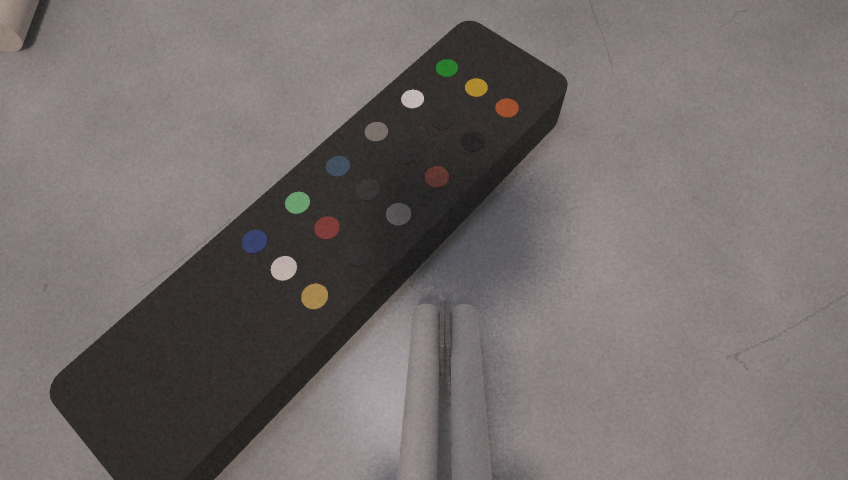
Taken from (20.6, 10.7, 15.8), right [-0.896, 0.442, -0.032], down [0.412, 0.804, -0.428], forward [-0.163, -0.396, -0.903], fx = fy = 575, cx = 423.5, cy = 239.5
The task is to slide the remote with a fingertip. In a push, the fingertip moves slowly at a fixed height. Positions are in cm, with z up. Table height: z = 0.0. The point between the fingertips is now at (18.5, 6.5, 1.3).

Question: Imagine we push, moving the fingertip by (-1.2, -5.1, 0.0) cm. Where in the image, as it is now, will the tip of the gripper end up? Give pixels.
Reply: (404, 153)

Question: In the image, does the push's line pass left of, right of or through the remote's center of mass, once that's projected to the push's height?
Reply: Right of it

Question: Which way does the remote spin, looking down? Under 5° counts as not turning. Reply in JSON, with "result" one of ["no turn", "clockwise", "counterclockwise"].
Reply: {"result": "counterclockwise"}
